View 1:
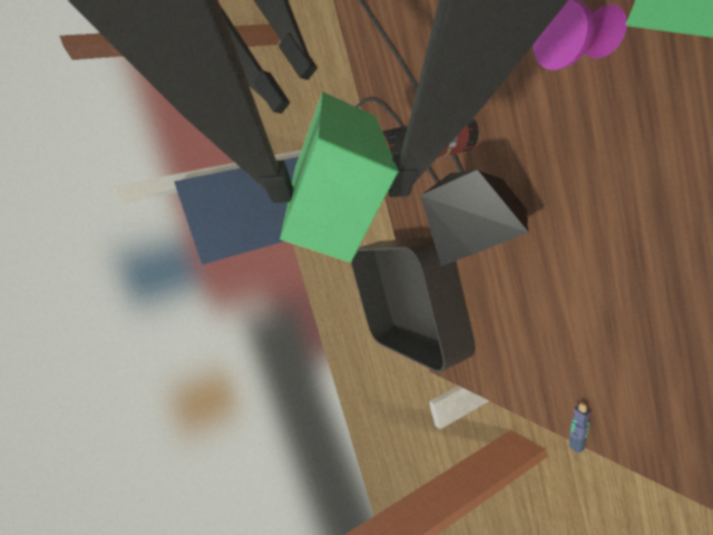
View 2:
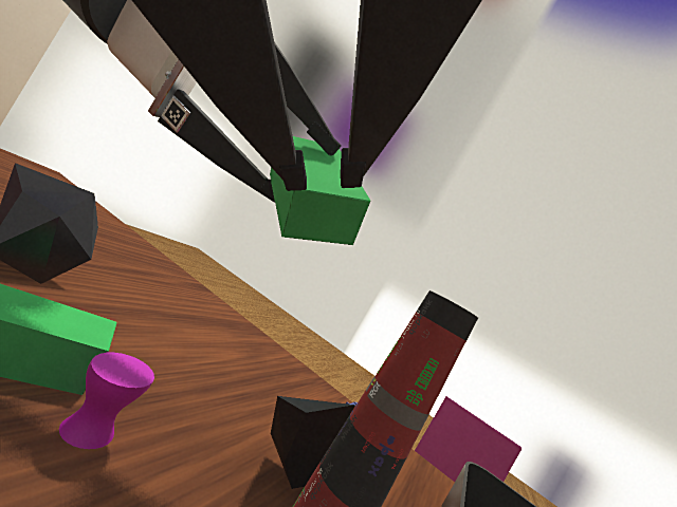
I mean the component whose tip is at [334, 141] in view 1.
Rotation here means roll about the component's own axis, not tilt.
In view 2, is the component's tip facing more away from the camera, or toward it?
Toward

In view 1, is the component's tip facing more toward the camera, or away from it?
Away

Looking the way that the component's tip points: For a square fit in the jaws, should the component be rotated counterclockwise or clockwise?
Counterclockwise

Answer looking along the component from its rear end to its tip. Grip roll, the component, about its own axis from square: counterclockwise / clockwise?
Clockwise

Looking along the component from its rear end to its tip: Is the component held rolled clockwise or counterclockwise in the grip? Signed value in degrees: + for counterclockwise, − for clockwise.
-25
